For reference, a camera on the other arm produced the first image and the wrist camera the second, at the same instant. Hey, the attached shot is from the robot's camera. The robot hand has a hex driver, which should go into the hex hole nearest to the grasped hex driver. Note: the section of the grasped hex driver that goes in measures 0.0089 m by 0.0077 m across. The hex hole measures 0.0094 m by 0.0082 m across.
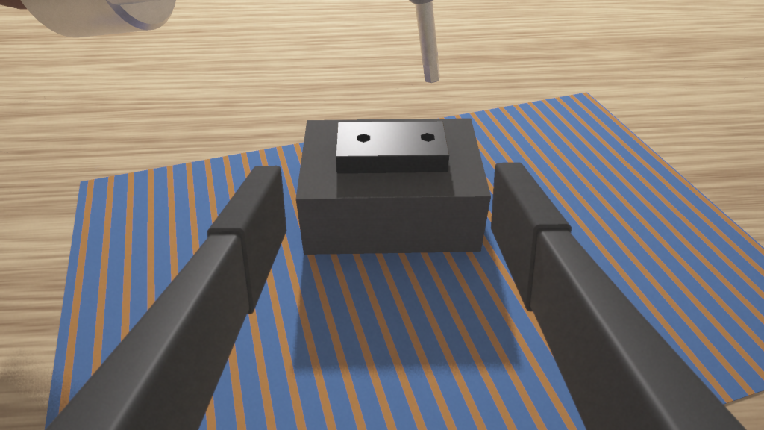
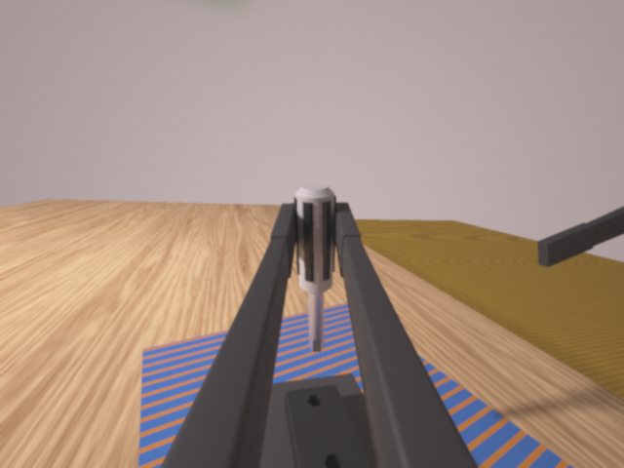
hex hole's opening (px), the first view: (427, 137)
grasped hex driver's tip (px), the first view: (432, 80)
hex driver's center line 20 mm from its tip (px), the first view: (428, 44)
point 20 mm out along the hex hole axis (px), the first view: (429, 108)
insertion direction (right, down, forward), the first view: [0.00, 0.73, 0.68]
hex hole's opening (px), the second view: (314, 400)
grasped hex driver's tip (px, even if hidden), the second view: (316, 347)
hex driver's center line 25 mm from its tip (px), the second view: (316, 314)
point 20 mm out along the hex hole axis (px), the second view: (316, 372)
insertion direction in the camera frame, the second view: [-0.06, 0.98, 0.21]
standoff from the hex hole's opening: 37.1 mm
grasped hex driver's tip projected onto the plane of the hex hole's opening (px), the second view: (312, 400)
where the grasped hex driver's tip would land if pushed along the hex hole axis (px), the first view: (428, 136)
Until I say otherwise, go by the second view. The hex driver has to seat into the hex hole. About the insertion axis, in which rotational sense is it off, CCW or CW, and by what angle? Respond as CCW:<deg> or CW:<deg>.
CW:14
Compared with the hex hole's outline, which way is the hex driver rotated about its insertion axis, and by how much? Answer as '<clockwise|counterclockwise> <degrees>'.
clockwise 14
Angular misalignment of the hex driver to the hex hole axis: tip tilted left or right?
right
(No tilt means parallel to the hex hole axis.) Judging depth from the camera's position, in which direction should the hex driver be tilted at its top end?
Away from the camera's position
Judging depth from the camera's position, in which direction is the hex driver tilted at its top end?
Toward the camera's position
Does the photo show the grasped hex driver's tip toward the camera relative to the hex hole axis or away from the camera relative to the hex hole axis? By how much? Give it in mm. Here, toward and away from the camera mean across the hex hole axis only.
0.2 mm away
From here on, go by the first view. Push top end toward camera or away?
toward
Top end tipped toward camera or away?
away
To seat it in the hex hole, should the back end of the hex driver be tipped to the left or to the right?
right
